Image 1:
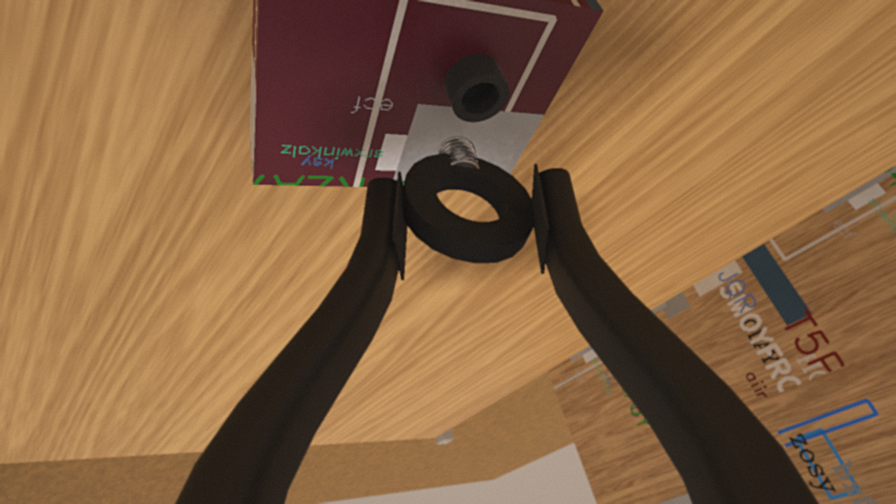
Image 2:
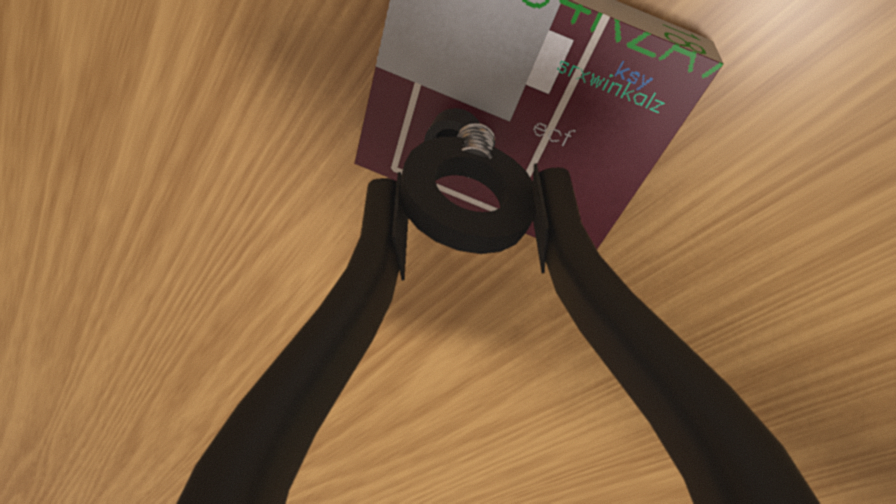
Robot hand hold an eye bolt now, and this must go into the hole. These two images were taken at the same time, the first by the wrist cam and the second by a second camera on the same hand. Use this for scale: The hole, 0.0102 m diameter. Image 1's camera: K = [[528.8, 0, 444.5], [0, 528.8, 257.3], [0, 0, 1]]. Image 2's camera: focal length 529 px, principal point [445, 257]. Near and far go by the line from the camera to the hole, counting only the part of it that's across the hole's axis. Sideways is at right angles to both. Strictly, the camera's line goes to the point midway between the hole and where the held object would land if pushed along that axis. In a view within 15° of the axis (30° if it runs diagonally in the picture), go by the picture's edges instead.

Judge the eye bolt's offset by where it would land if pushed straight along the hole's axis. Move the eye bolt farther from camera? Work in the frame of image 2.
Yes
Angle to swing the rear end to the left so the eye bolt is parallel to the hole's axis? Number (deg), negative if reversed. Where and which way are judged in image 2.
10
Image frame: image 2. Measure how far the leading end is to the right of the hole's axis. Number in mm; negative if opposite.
5.3
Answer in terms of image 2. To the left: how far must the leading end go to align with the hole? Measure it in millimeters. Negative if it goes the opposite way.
5.3
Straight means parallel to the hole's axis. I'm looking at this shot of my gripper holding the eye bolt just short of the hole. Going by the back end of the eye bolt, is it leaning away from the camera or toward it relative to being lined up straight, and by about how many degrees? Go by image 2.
Away from the camera, 6°
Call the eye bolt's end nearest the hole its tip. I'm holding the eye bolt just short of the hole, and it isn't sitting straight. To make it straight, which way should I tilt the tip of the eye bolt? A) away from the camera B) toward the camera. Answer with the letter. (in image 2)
A
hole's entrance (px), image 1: [480, 99]
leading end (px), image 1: [455, 151]
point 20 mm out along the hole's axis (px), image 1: [503, 154]
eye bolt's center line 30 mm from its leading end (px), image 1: [474, 232]
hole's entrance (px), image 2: [450, 146]
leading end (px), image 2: [476, 138]
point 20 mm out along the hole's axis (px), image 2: [432, 182]
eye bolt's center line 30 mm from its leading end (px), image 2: [464, 220]
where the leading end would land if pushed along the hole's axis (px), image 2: [482, 123]
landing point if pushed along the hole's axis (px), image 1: [447, 127]
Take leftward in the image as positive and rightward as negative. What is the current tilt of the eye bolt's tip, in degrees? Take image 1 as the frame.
-3°
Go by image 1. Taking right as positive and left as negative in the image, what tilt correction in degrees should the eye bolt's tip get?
-3°
